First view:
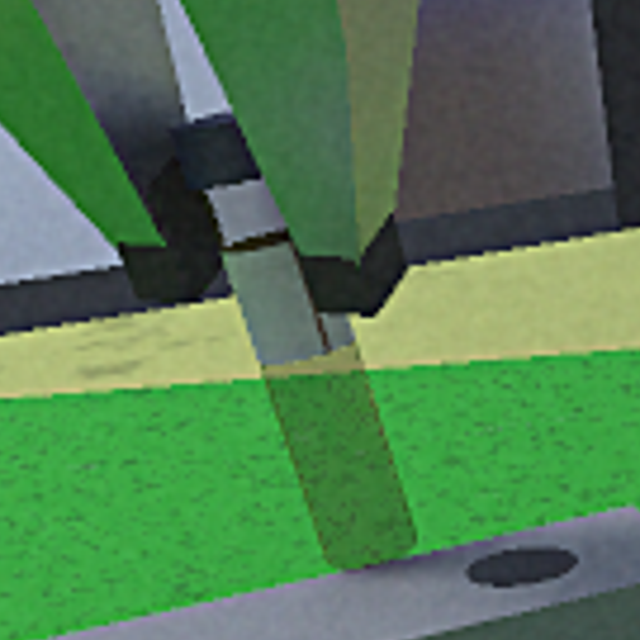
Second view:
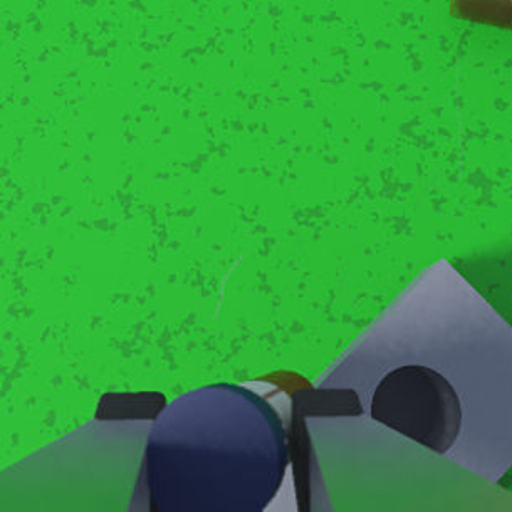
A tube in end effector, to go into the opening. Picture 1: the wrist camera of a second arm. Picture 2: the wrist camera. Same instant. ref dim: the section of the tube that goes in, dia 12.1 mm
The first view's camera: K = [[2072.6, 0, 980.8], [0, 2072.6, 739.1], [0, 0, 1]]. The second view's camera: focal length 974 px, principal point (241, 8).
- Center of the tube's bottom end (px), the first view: (374, 554)
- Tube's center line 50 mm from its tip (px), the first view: (248, 172)
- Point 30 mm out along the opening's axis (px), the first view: (486, 338)
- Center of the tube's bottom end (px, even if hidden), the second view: (284, 409)
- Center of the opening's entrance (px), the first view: (522, 566)
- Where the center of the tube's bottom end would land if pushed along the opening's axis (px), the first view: (375, 560)
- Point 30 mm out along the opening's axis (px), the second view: (442, 429)
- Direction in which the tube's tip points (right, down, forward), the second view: [0.18, 0.29, 0.94]
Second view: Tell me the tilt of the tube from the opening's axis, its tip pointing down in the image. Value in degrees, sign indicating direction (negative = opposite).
-1
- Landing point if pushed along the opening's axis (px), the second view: (284, 409)
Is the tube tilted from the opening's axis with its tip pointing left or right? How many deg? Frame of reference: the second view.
Right, 7 degrees
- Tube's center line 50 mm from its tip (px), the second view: (223, 452)
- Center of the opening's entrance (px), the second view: (416, 412)
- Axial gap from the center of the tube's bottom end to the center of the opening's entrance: 0.0009 m
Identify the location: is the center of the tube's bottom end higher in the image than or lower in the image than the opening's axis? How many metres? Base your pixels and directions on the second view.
Higher, 0.0004 m
